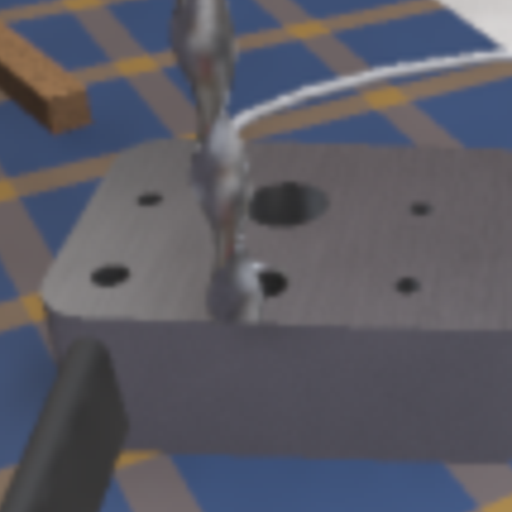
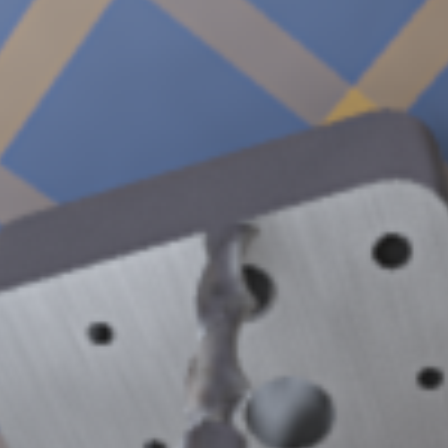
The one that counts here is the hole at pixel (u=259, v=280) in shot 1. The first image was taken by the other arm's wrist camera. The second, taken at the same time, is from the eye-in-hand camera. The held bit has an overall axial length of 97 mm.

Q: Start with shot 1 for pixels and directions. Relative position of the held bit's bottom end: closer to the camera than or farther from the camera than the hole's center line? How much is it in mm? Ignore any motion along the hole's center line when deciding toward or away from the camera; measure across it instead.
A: Closer, 9.1 mm

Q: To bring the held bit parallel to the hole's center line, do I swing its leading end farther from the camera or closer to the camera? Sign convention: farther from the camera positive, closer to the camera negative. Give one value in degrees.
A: 0

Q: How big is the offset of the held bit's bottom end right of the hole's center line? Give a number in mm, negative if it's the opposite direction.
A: -4.1
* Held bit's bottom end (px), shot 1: [236, 315]
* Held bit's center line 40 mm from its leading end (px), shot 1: [207, 77]
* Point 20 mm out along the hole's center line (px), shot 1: [247, 171]
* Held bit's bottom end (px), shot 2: [231, 235]
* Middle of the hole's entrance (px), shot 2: [243, 293]
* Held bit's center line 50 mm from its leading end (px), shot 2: [216, 429]
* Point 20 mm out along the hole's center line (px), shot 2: [238, 363]
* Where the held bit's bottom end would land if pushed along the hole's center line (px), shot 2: [231, 235]
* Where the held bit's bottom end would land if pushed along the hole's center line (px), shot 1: [236, 316]

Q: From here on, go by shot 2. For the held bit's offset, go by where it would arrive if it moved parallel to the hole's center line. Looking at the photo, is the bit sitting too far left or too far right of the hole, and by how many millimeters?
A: Too far left, 2.4 mm
